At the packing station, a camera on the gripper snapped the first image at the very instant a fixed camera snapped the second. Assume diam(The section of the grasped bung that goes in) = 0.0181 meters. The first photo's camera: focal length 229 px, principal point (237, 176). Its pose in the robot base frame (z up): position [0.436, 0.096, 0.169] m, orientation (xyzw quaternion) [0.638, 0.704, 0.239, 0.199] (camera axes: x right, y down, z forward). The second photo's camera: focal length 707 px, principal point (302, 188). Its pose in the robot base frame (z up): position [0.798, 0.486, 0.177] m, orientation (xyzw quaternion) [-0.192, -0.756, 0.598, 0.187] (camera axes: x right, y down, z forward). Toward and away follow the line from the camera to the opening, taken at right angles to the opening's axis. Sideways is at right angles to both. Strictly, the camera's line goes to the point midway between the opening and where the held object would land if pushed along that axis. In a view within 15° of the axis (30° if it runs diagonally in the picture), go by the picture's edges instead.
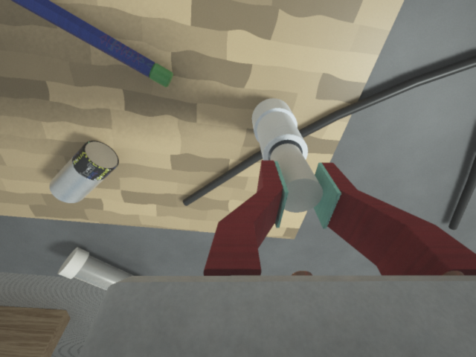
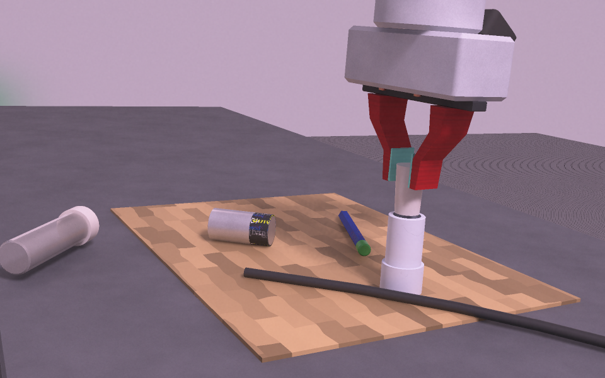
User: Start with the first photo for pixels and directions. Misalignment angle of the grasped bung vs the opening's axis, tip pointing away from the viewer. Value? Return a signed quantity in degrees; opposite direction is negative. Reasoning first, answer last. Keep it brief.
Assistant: If it were straight, the grasped bung would be seen about 34° from end-on
It's seen about 33° from end-on
Its rear end leans 34 - 33 = 1° toward the viewer, so its tip points away from the viewer
Final answer: 1
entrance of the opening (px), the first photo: (285, 155)
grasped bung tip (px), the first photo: (285, 157)
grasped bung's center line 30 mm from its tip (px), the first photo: (298, 192)
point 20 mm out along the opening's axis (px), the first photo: (293, 176)
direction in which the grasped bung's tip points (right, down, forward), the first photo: [-0.02, -0.59, 0.81]
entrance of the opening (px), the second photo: (407, 214)
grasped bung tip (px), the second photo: (406, 212)
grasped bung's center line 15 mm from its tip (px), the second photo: (408, 190)
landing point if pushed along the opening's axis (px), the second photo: (406, 215)
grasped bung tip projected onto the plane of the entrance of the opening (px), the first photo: (285, 155)
